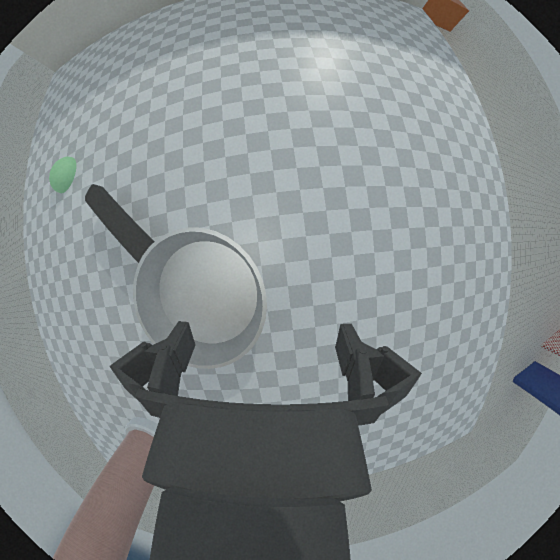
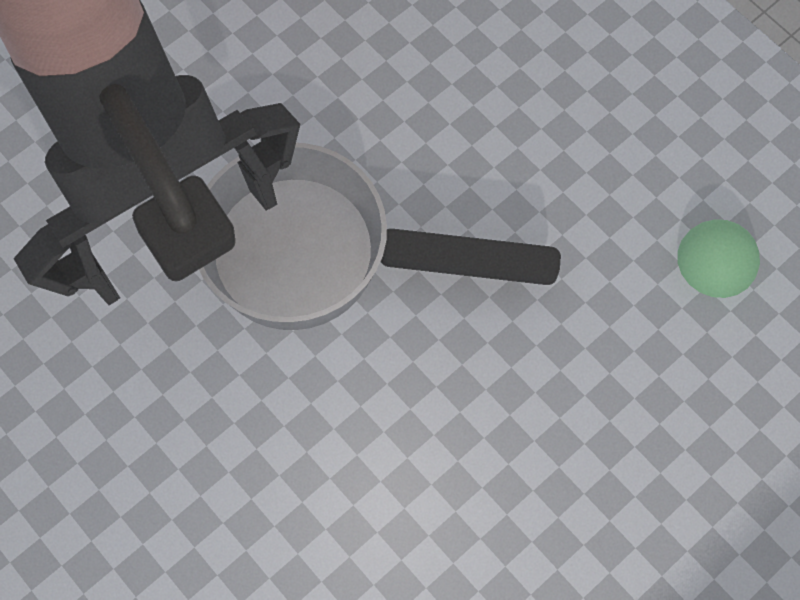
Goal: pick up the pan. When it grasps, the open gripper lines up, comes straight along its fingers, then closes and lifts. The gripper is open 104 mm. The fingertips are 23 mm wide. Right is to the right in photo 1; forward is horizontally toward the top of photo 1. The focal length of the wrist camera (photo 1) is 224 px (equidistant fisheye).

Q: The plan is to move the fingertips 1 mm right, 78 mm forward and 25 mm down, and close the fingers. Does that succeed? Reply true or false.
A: false

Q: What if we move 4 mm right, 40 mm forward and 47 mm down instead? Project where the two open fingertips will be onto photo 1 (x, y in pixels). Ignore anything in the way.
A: (211, 270) and (330, 271)

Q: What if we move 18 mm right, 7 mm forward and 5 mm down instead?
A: (216, 323) and (359, 323)

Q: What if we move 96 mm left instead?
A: (99, 324) and (202, 335)

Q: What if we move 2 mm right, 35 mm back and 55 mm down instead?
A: (217, 345) and (322, 346)
